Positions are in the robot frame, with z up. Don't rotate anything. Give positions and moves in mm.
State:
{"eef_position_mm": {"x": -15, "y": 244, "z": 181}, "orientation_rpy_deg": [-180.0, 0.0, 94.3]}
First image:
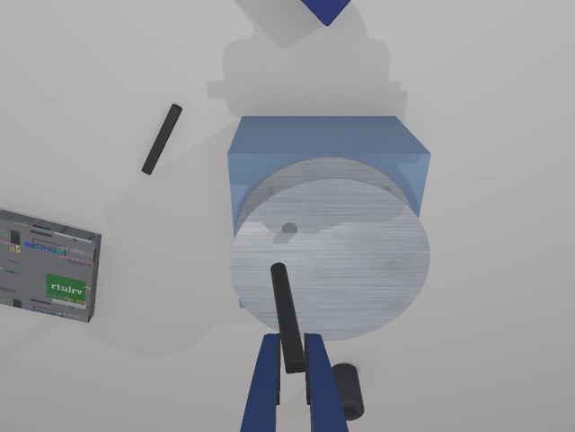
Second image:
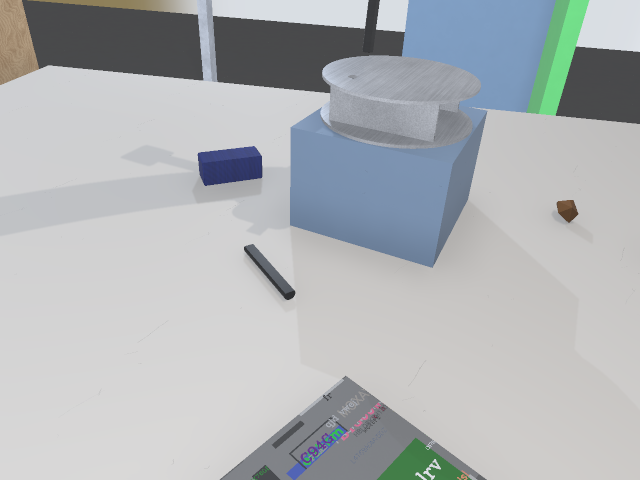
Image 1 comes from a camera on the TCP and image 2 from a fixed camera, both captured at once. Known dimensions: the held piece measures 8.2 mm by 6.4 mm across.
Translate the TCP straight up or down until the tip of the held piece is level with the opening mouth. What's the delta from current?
{"x": 0, "y": 0, "z": -20}
